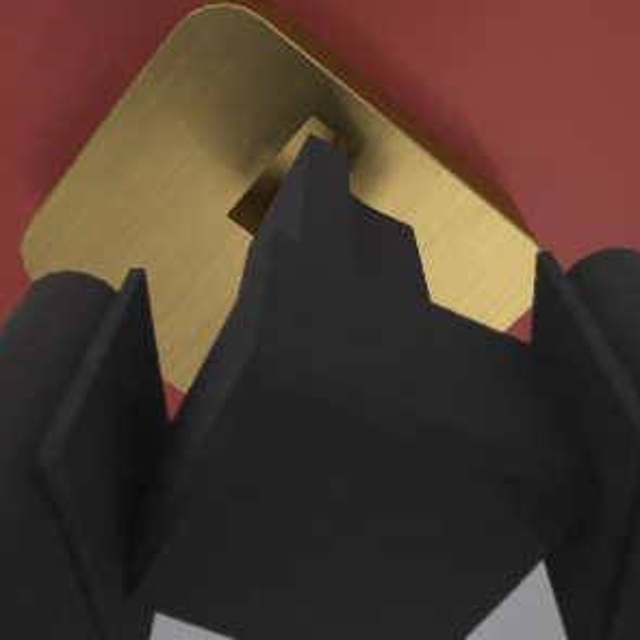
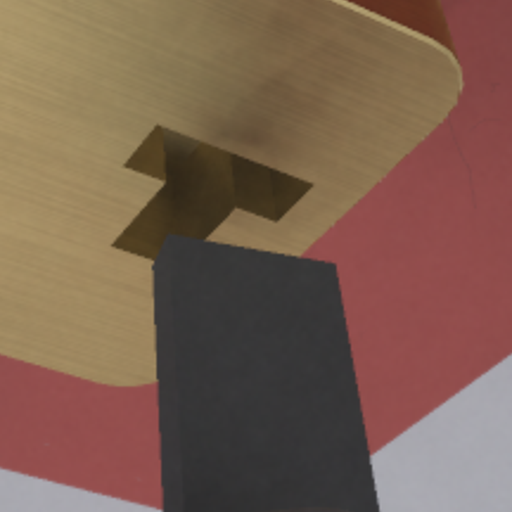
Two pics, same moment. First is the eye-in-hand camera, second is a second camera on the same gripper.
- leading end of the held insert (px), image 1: (339, 220)
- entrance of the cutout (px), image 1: (321, 208)
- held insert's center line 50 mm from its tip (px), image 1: (349, 515)
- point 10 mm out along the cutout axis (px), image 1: (321, 238)
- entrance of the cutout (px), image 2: (189, 208)
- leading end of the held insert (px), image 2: (223, 299)
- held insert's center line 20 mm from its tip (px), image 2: (240, 490)
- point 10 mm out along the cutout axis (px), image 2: (194, 288)
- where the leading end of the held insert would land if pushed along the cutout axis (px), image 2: (215, 219)
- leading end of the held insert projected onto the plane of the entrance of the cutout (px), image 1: (338, 191)
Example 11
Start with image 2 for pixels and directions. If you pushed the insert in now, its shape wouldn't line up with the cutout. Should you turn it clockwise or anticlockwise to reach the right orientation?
Turn it clockwise.
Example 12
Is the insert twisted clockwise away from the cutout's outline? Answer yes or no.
No
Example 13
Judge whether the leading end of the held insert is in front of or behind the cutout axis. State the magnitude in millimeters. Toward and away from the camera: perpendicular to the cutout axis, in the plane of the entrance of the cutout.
behind, 2.0 mm
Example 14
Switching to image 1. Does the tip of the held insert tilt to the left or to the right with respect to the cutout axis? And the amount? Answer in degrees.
0 degrees
